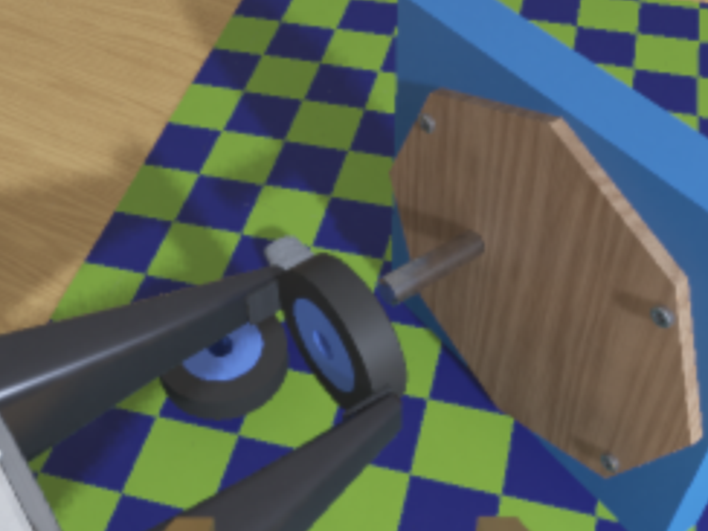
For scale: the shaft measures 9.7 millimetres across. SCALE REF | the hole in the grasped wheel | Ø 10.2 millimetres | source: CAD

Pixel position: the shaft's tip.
[384, 293]
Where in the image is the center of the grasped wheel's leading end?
[357, 325]
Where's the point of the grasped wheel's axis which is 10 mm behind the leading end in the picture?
[330, 341]
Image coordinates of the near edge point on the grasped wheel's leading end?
[385, 310]
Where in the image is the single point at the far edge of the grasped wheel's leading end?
[334, 338]
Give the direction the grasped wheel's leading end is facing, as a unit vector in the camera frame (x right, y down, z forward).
[0.82, -0.43, 0.38]
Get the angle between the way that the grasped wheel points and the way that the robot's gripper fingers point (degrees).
0°
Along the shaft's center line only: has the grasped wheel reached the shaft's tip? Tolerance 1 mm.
no
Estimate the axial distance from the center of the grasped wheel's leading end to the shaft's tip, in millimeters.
13.3 mm
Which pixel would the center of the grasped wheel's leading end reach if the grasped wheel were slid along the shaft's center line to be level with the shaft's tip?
[392, 305]
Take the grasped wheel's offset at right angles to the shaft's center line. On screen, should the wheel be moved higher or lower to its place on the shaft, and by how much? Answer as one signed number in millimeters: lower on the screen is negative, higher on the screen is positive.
+4.2 mm
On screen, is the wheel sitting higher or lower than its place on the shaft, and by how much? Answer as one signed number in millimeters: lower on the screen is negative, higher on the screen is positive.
-4.2 mm
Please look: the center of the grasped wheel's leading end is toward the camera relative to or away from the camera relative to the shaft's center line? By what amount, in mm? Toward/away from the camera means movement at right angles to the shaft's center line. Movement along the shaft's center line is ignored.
Can't tell exactly from this view: somewhere between 7.0 mm toward and 3.0 mm away. A closer look or another angle would help.
